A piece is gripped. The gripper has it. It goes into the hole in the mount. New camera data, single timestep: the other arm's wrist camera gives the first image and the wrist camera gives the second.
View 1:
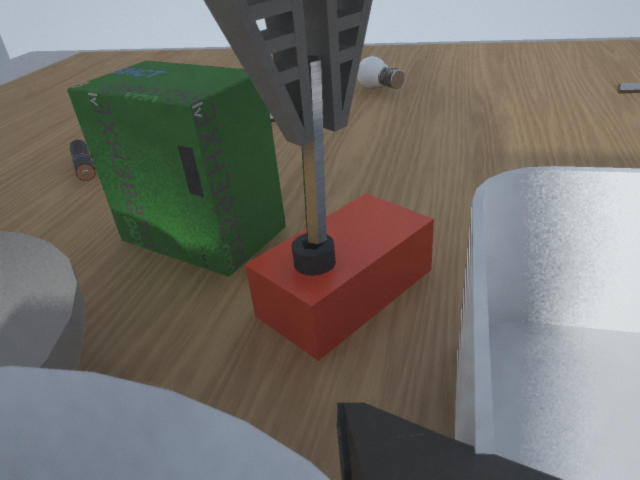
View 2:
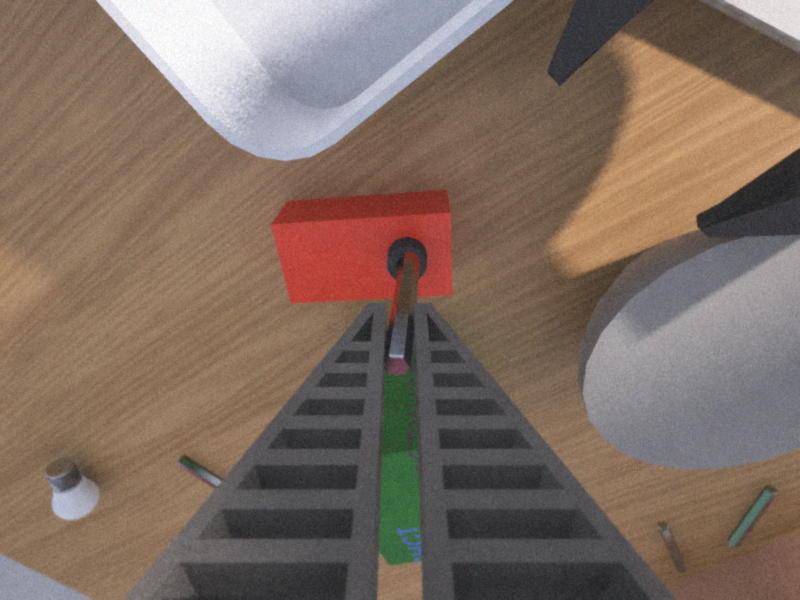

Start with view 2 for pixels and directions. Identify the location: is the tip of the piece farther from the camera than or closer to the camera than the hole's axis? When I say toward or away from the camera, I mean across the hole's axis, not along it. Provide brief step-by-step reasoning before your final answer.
View 2: tip at (410, 260), hole at (406, 265)
View 1: tip at (316, 239), hole at (312, 242)
Let g be the gap along the axis, d the offset away from view 2's camera, and s the offset to the right in view 2
s ≈ 1.1 mm
In view 2 it looks -1.8 mm out along the axis: 0.47 g + 0.88 d - 0.01 s = -1.8
In view 1 it looks 1.0 mm out along the axis: 0.83 g + 0.46 d - 0.31 s = 1.0
Solving: g = 3.9 mm, d = -4.1 mm
Answer: closer
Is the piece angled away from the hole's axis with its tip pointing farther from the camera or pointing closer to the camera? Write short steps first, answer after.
If it were straight, the piece would be seen about 27° from end-on
It's seen about 26° from end-on
Its tail end leans 27 - 26 = 1° closer to the camera, so its tip points farther from the camera
Answer: farther
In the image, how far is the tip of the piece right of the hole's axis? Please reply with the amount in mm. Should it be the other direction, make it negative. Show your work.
Tip at (410, 260), hole at (406, 265)
Gap along the axis ≈ 3.9 mm
Pushed straight in, it lands at (410, 254)
Its miss has a component of 3.4 px right
Scale that way ≈ 2.98 px/mm
Offset = 3.4 / 2.98 = 1.1 mm
Answer: 1.1
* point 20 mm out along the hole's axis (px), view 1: (306, 187)
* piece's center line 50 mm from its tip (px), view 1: (309, 74)
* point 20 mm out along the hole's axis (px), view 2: (404, 297)
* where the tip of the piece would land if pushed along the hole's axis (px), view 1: (317, 249)
